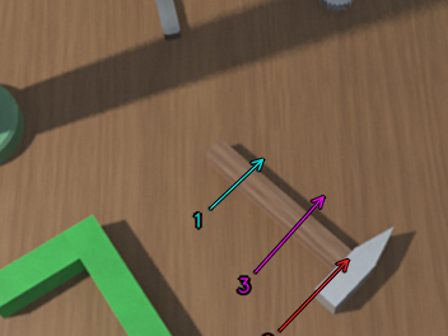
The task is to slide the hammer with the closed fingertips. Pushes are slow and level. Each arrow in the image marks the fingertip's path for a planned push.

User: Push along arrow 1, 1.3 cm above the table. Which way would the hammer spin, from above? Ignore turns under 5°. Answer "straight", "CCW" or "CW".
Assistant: CW
